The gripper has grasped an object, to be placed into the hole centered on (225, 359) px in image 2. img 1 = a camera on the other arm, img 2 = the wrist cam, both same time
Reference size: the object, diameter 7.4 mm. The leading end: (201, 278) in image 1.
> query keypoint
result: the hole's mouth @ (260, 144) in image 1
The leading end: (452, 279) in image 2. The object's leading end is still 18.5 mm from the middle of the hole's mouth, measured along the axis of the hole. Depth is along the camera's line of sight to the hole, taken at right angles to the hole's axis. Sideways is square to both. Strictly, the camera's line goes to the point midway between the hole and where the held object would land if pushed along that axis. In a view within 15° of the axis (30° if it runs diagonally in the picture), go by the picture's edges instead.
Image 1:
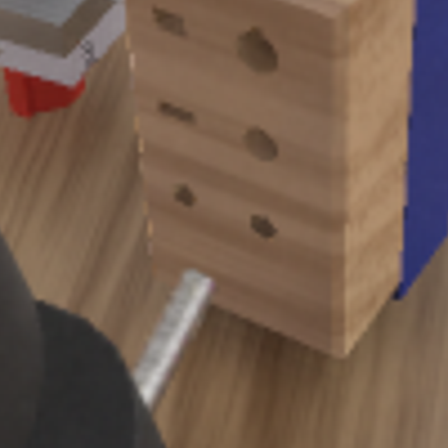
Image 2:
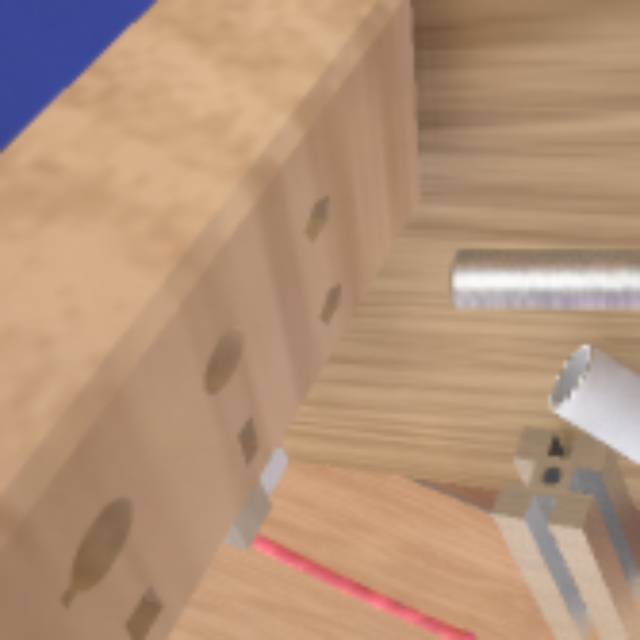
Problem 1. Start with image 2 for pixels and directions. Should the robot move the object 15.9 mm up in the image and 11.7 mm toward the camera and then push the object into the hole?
Not yet. That move goes the wrong way. Swing the object's rear end 16.3 deg down in the image and 3.2 deg toward the camera, pivoting on its leading end. Move the object 15.9 mm down in the image and 11.7 mm toward the camera. Then push it straight in.
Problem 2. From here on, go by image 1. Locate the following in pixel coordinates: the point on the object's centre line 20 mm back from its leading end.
(153, 371)
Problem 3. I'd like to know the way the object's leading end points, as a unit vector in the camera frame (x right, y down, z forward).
[0.39, -0.80, 0.46]
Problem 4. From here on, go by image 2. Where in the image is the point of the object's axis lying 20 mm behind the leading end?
(615, 279)
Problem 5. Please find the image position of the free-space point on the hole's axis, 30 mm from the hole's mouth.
(482, 440)
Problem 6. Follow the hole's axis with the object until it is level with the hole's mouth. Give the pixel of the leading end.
(313, 238)
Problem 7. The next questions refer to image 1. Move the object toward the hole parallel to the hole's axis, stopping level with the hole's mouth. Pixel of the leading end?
(253, 217)
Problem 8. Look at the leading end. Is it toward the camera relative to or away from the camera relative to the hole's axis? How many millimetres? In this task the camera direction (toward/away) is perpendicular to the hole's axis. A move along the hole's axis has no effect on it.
away, 18.0 mm
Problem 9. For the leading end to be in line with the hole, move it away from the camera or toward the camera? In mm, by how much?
toward, 18.0 mm
